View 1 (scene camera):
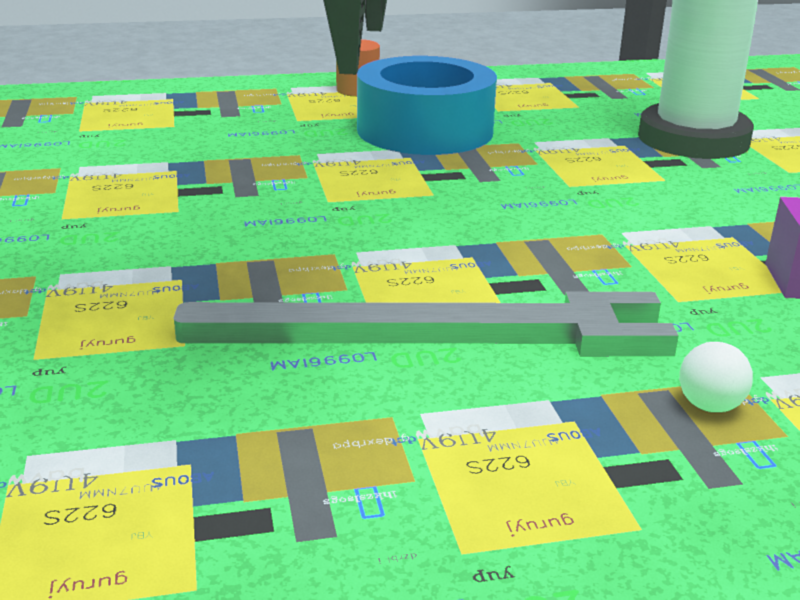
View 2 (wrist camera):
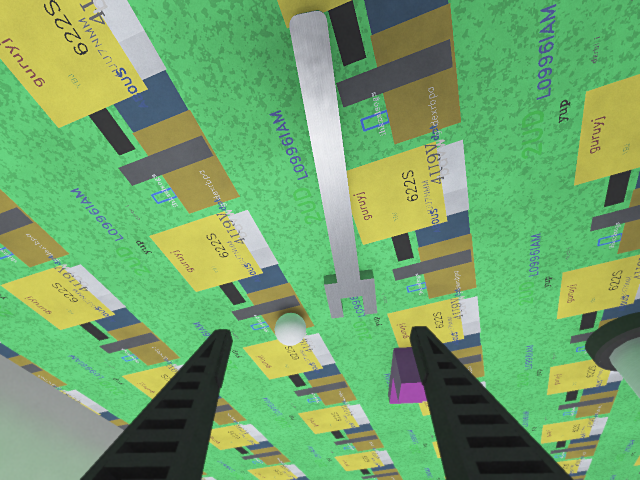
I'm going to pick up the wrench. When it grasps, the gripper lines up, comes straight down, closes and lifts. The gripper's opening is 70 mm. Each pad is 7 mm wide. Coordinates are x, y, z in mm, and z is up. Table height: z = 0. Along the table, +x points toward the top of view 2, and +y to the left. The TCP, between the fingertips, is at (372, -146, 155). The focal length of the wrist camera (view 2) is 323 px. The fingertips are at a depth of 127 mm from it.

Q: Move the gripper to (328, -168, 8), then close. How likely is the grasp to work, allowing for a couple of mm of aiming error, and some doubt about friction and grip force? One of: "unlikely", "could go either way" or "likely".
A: likely

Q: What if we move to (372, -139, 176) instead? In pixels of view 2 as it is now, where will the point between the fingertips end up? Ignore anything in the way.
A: (302, 383)

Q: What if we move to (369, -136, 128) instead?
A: (300, 288)

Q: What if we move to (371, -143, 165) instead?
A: (314, 356)

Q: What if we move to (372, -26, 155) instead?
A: (13, 335)

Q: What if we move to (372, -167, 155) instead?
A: (375, 333)

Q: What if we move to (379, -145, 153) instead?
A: (320, 316)

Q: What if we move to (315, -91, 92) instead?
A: (236, 307)
